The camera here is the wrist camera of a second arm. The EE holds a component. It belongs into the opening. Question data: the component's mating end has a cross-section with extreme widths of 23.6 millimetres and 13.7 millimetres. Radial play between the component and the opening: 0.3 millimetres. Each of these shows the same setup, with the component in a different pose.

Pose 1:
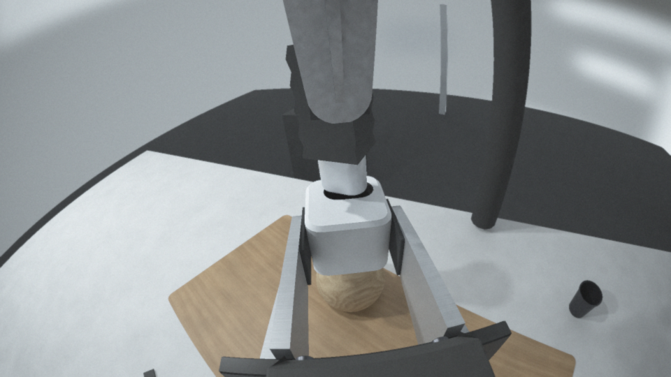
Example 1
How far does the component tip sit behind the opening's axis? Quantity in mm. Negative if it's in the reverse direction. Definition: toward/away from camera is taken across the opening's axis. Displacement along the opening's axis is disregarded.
-0.2
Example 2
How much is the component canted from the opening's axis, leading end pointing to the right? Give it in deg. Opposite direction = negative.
2
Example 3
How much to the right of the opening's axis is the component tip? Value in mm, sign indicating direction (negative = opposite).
-2.0
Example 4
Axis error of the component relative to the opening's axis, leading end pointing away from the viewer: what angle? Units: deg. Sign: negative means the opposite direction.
-1
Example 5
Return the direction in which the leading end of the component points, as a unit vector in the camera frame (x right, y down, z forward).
[0.11, 0.84, 0.54]

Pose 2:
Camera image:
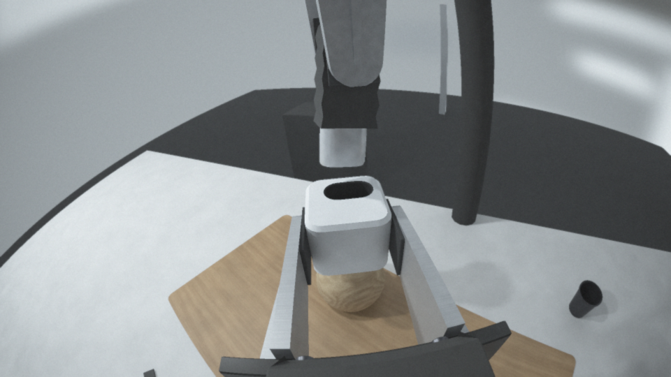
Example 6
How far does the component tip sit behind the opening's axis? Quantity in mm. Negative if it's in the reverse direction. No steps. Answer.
9.2
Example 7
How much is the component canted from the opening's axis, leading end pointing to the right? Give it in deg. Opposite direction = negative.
-6
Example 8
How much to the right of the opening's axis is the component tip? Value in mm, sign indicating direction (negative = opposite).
-2.3
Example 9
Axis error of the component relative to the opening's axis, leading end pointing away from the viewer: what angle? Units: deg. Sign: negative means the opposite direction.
-11
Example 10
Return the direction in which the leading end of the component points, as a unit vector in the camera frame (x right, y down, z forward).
[-0.03, 0.92, 0.39]

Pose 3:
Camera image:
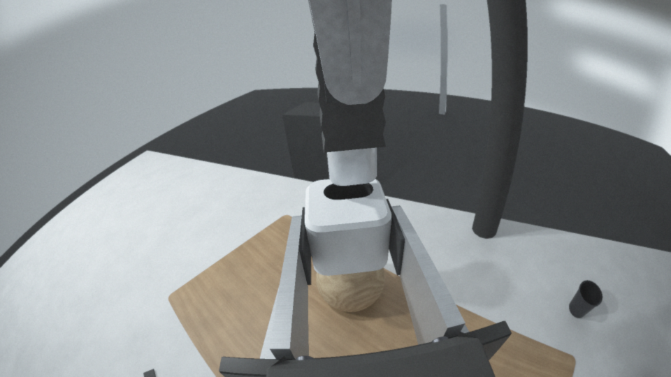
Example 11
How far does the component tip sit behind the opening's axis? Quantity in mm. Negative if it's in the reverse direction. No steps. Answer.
1.2
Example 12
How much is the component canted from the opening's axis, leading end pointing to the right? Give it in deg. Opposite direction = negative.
0
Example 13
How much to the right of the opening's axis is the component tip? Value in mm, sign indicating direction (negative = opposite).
2.8
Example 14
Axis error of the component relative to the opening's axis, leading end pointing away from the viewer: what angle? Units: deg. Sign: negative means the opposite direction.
-4
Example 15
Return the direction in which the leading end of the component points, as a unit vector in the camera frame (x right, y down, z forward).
[0.08, 0.86, 0.50]
